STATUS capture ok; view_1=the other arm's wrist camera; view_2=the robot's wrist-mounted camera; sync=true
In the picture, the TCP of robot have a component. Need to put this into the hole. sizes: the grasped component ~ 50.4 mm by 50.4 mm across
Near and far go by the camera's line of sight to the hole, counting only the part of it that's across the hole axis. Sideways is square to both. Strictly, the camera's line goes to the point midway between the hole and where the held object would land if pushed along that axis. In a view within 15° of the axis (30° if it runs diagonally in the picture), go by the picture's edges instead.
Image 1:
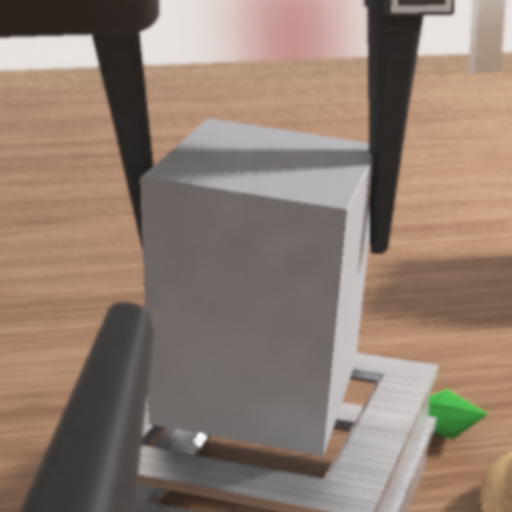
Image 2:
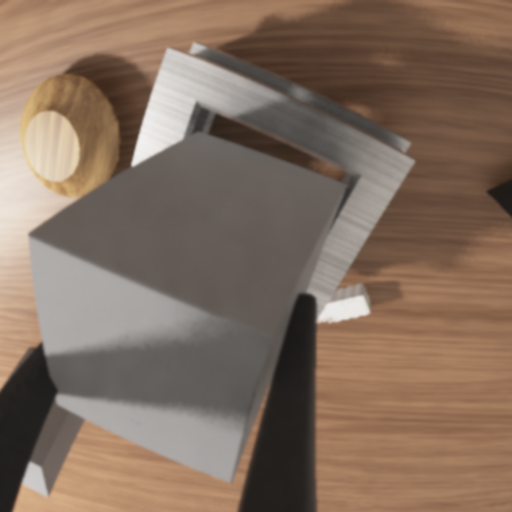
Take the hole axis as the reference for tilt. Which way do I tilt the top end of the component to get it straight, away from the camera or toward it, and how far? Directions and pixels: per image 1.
Away from the camera, 3 degrees

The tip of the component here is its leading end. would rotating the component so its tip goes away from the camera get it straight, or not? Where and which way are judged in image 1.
no

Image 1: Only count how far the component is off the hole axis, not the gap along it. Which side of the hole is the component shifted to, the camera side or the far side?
The far side, 3.7 mm.

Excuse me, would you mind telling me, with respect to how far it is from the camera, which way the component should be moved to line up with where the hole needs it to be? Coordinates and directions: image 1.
Nearer the camera

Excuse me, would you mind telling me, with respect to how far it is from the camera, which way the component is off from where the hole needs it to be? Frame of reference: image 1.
Too far from the camera

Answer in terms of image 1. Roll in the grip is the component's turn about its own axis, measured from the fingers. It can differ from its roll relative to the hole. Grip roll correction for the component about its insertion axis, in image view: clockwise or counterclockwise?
counterclockwise

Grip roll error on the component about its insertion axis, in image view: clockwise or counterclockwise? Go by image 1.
clockwise

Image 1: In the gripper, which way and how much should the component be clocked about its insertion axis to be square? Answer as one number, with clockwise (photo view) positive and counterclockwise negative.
-23°

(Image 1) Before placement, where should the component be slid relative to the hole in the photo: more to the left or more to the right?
It should be slid more to the right.

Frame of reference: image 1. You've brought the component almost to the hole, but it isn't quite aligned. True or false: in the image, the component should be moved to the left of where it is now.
False

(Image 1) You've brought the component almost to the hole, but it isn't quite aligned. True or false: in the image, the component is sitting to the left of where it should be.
True

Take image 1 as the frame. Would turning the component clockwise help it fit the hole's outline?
Yes.

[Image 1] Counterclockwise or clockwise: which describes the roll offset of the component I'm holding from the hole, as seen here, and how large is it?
Counterclockwise, 7°.

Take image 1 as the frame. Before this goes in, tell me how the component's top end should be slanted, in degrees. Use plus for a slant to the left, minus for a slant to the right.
+6°

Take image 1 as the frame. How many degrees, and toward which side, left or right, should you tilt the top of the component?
6 degrees, left

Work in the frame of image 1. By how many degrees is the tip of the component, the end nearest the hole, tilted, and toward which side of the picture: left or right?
6° to the left
